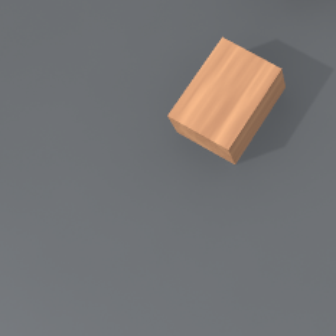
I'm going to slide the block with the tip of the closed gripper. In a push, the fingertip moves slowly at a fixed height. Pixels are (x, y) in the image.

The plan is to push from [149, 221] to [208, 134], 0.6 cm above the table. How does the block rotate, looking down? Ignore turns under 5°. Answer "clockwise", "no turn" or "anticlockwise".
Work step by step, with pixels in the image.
In the image, it goes mostly up.
The center of mass is at [228, 101].
The push's line passes through the center of mass.
Pushing up, through the center of mass, slides it with almost no turn.
Answer: no turn
